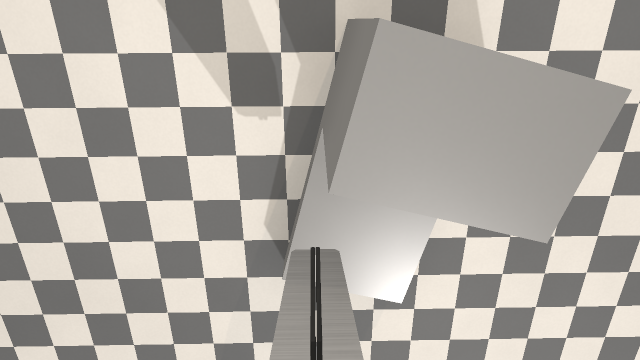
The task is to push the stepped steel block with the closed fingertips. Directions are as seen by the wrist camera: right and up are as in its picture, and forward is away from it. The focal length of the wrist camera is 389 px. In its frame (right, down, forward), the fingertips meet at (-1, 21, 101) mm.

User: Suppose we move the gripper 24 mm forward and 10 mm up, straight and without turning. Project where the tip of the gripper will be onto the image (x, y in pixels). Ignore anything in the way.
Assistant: (314, 213)

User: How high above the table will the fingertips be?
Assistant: -1 mm

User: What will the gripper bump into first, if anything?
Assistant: The stepped steel block
